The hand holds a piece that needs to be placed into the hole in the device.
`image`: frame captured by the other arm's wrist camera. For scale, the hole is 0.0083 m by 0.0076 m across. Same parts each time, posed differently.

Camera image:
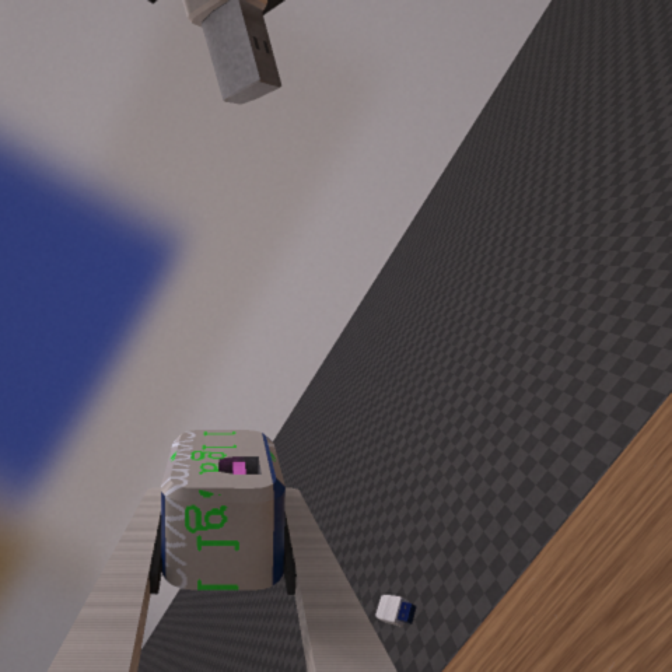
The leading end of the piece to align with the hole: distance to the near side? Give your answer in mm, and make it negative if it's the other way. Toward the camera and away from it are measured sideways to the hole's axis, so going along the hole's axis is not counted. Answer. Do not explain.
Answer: -3.6
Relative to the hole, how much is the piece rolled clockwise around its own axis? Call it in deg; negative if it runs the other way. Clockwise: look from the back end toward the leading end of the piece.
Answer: 31
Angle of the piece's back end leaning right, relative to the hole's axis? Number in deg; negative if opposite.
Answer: -17

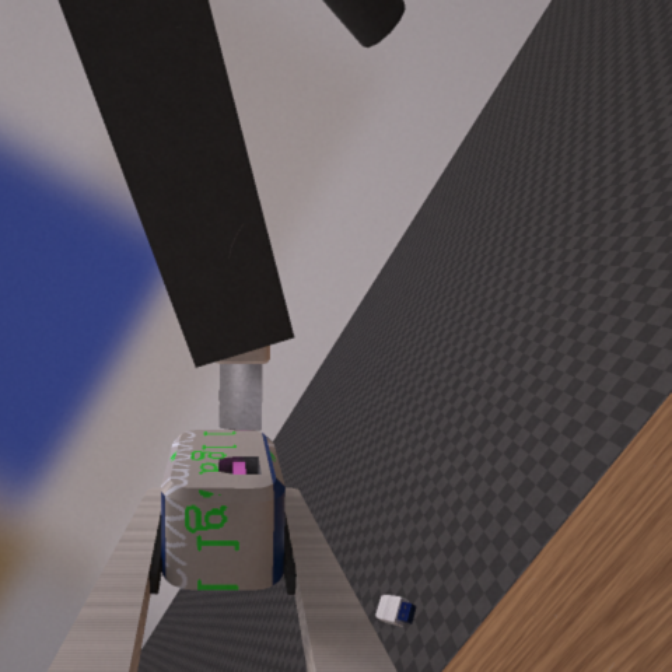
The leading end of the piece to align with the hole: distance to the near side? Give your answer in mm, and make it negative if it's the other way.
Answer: 0.0
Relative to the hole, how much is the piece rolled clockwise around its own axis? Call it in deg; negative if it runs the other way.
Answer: 0
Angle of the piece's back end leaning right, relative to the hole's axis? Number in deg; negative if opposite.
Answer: 0

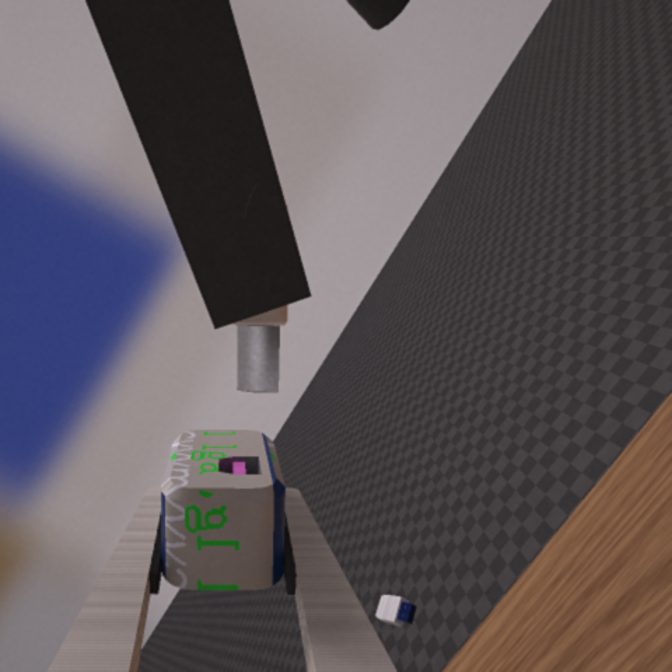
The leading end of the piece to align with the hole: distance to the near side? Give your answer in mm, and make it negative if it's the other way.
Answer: 2.5
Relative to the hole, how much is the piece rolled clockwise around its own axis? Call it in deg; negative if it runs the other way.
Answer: 2
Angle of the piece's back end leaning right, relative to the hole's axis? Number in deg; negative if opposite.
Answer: 0
